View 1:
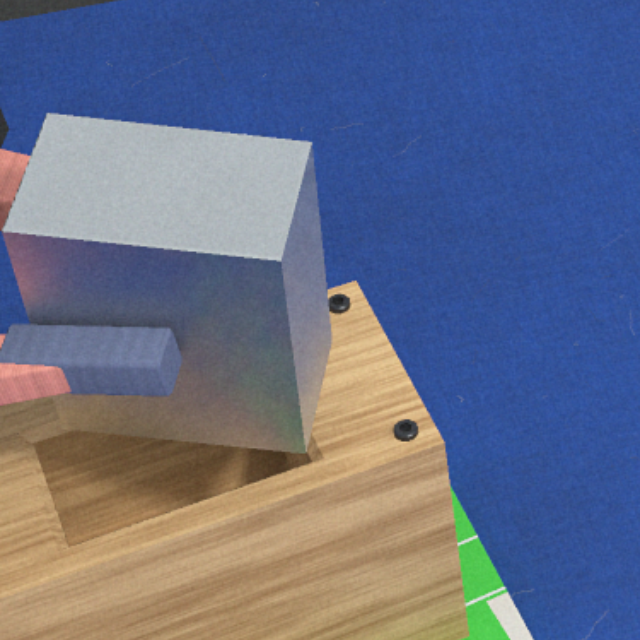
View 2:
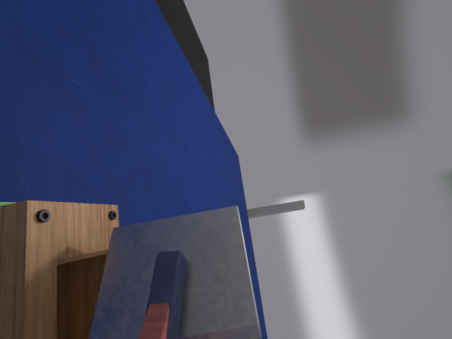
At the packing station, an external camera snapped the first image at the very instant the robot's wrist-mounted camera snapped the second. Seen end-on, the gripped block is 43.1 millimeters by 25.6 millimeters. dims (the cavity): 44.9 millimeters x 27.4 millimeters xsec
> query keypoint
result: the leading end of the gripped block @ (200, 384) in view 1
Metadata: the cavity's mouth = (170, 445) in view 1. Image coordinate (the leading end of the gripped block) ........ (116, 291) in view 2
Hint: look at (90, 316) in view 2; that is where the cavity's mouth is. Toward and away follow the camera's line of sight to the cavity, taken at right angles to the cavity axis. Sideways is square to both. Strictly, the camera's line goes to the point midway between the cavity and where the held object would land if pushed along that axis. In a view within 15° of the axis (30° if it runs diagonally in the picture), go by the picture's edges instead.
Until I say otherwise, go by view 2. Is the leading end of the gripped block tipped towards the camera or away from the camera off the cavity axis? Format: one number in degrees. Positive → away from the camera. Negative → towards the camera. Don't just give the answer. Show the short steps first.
If it were straight, the gripped block would be seen about 55° from end-on
It's seen about 63° from end-on
Its back end leans 63 - 55 = 8° away from the camera, so its leading end points towards the camera
=> -8
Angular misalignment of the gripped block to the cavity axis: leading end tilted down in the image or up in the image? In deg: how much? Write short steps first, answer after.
Leading end at (116, 291)
50 mm back along its center line: (238, 269)
If it were straight, that would be at (237, 276)
The difference has a component of 7.2 px up in the image
At about 2.85 px/mm, that's 7.2 / 2.85 = 2.5 mm
Its back end leans asin(2.5 / 50) = 3° that way, so its leading end points down in the image
=> 3° down
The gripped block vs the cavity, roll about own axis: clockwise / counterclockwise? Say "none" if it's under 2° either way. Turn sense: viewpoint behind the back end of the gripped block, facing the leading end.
Clockwise
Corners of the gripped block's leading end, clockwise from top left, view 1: (99, 317), (332, 341), (306, 454), (62, 430)
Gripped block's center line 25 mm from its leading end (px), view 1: (183, 298)
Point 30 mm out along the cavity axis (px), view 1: (137, 329)
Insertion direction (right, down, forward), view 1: [-0.02, 0.71, 0.71]
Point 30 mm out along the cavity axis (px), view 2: (158, 308)
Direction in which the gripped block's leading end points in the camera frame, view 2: [-0.98, 0.18, 0.02]
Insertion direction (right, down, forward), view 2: [-0.97, 0.20, 0.17]
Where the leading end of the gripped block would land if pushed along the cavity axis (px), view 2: (89, 294)
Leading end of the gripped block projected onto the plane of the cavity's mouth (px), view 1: (212, 431)
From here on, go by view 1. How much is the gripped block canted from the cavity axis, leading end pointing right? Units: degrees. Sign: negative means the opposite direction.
-2
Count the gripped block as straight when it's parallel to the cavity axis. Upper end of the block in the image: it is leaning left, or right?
right
